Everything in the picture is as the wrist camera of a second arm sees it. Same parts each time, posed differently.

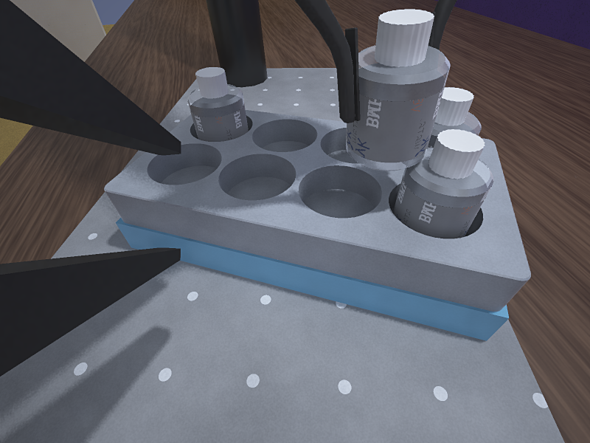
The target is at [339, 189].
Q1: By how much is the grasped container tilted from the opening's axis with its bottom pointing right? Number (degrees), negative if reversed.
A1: 2

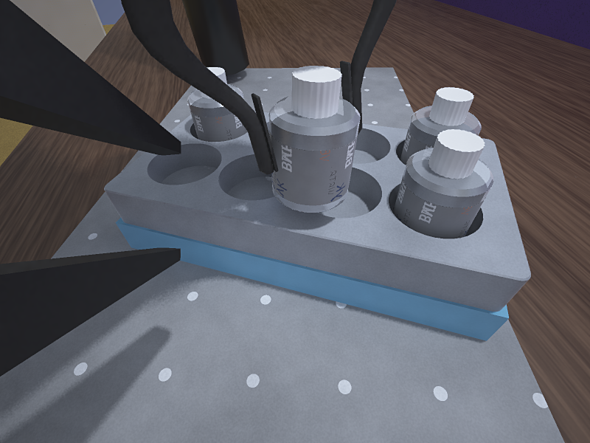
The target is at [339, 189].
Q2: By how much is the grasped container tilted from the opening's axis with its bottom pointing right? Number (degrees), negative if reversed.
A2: -2
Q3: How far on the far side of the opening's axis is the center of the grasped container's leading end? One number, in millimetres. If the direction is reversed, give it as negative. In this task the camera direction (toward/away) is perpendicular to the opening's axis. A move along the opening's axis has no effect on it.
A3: -12

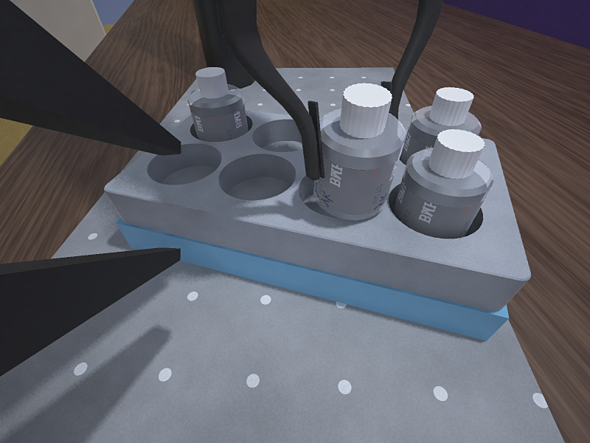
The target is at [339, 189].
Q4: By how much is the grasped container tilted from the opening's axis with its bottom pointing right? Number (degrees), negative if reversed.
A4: -2
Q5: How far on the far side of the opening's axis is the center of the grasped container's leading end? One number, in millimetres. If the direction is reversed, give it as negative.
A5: -6

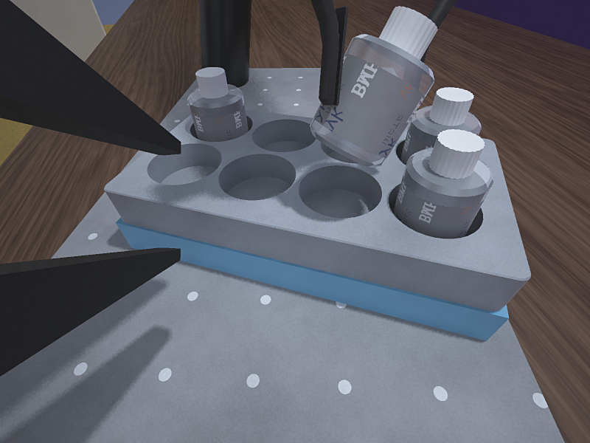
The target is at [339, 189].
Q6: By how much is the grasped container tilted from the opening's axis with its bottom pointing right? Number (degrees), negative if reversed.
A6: -24
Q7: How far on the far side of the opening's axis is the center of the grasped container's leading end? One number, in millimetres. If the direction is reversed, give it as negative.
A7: -8

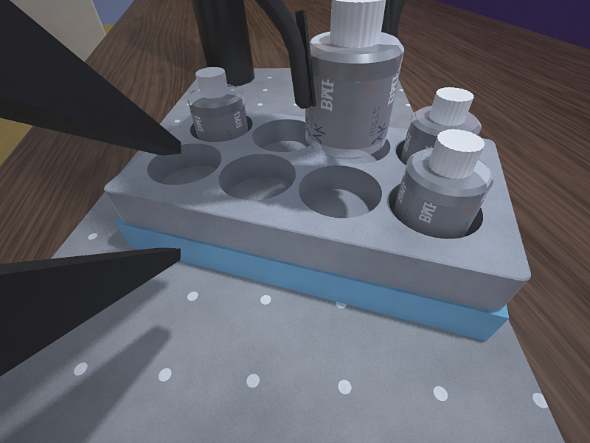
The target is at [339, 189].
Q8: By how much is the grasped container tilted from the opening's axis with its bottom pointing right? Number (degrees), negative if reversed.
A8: 0
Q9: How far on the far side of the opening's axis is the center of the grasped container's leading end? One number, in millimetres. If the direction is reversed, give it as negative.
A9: 0

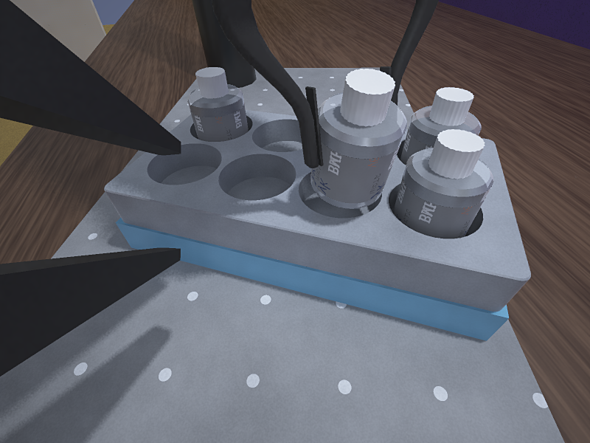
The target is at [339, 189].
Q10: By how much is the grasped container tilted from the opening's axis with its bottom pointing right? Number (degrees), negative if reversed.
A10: -5
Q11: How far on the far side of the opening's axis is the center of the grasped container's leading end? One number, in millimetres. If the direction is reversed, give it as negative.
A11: -3

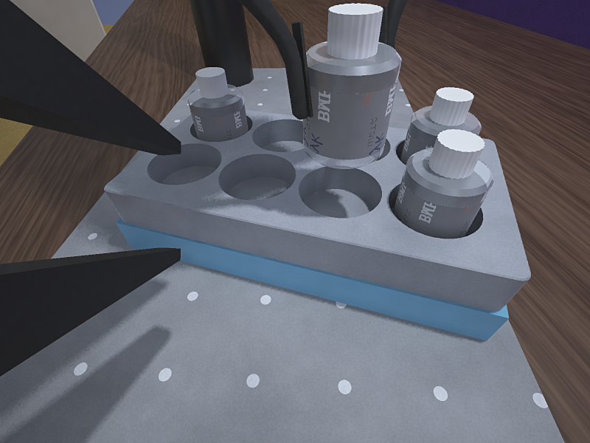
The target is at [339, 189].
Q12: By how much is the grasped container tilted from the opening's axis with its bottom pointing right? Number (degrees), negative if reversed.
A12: 0
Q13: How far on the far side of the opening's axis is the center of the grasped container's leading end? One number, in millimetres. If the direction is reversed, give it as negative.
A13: -3

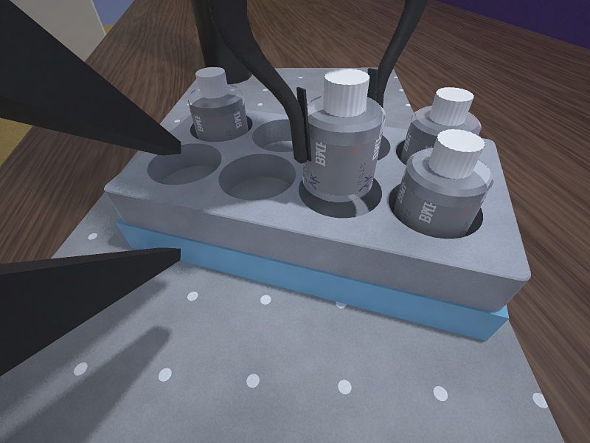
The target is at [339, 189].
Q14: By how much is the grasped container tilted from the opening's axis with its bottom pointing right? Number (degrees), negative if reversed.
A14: 0
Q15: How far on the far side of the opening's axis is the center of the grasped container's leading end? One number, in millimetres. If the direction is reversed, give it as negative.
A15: 2
